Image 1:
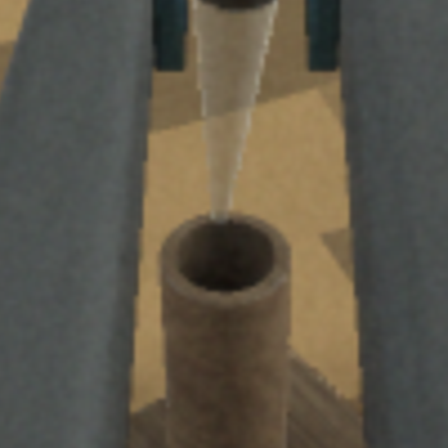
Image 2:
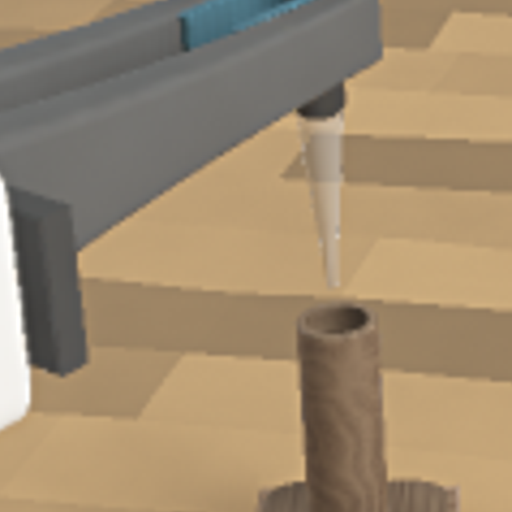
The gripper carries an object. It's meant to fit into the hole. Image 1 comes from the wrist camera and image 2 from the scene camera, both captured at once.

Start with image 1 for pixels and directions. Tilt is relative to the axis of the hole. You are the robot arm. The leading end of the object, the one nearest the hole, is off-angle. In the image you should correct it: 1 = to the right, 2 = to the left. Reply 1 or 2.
1
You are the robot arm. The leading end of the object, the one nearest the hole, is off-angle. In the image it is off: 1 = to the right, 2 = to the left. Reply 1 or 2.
2
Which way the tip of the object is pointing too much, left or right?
It points too much to the left.
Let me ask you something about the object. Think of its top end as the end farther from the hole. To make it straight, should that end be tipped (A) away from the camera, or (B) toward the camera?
A
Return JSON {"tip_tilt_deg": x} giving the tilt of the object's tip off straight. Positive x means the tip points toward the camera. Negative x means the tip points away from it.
{"tip_tilt_deg": -4.8}
